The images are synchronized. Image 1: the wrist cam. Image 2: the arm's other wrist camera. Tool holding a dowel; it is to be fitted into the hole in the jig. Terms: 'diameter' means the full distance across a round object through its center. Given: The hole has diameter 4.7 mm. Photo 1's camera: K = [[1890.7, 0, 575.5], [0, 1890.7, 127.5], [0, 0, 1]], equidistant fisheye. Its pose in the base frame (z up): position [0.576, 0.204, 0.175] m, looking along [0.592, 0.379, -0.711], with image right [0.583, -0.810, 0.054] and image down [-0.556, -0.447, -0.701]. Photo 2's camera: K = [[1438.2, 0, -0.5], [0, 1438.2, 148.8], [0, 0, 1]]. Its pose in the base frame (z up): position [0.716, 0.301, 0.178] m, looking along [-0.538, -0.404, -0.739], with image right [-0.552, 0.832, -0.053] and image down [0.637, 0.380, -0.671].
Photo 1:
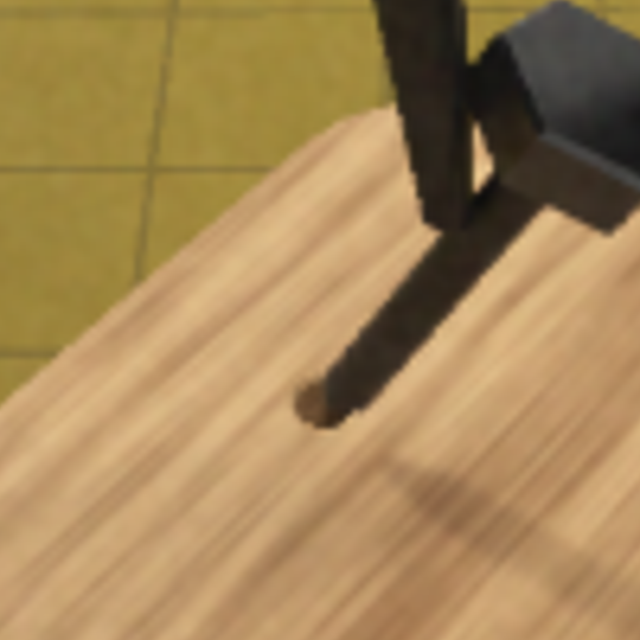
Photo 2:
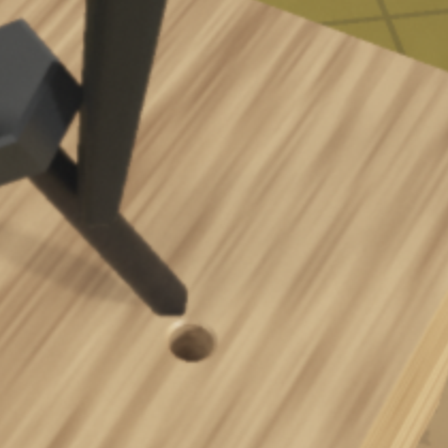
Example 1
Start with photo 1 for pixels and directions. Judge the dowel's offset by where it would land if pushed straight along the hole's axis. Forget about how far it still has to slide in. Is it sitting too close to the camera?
Yes
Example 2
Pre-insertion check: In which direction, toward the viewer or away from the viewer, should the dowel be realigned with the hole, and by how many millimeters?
Away from the viewer, 2.2 mm
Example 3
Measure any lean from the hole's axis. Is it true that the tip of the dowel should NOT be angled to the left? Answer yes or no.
yes
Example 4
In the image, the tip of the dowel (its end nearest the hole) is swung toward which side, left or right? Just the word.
left
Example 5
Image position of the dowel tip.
(333, 406)
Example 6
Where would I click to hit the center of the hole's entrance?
(324, 402)
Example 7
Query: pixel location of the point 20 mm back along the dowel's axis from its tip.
(459, 259)
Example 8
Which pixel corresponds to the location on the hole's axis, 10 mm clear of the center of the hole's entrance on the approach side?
(317, 322)
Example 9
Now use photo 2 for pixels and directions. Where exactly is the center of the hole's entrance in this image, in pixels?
(191, 340)
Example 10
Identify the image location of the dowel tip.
(180, 310)
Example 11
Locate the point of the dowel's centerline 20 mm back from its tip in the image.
(85, 207)
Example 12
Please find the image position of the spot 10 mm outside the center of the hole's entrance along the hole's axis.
(195, 281)
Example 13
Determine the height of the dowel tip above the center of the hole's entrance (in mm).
2.4
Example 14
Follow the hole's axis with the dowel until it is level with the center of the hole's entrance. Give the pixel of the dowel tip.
(179, 324)
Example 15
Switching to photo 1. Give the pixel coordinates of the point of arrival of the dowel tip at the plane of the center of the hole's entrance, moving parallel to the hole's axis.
(334, 424)
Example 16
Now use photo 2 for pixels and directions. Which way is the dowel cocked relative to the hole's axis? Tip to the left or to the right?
right
